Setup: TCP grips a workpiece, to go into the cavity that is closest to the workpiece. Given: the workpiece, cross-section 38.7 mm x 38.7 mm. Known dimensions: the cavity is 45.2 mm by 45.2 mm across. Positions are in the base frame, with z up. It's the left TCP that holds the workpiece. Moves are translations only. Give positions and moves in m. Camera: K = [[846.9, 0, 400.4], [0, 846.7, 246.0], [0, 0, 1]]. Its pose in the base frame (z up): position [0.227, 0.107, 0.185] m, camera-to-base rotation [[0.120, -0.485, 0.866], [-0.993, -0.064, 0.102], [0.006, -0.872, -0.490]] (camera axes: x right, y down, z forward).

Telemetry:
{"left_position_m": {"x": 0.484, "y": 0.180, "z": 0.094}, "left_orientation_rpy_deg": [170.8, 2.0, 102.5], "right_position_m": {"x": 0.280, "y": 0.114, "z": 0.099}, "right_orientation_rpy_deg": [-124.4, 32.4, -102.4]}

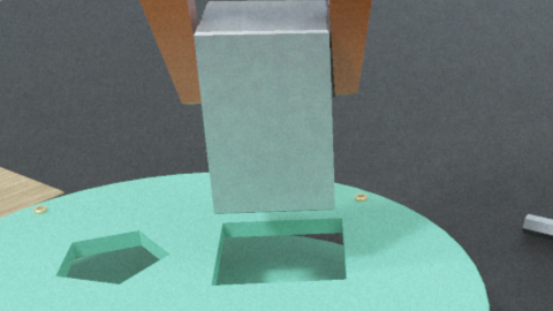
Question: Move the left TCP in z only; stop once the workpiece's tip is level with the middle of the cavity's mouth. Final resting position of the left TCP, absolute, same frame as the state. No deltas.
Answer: {"x": 0.484, "y": 0.180, "z": 0.069}

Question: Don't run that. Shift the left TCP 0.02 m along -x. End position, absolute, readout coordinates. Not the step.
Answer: {"x": 0.464, "y": 0.180, "z": 0.094}

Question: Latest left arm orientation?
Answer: [170.8, 2.0, 102.5]
